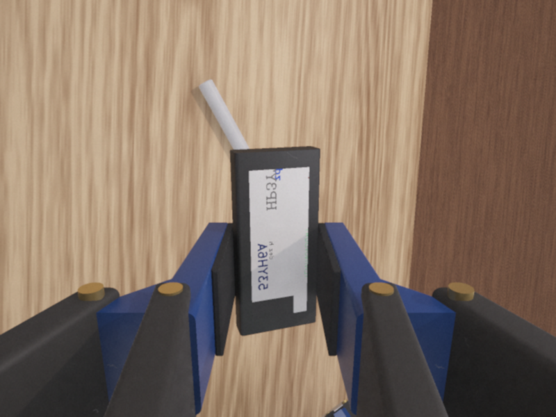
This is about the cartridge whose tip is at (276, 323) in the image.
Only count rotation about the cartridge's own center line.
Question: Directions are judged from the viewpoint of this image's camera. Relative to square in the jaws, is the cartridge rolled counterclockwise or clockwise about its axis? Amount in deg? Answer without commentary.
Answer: counterclockwise, 18 deg

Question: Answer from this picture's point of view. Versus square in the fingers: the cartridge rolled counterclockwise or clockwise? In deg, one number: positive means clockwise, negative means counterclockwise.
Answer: -18

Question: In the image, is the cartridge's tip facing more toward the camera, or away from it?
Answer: away

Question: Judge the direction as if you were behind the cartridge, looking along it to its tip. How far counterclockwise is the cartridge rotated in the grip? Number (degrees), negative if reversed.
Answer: 18

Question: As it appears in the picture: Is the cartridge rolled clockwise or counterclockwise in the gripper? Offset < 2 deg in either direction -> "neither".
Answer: counterclockwise
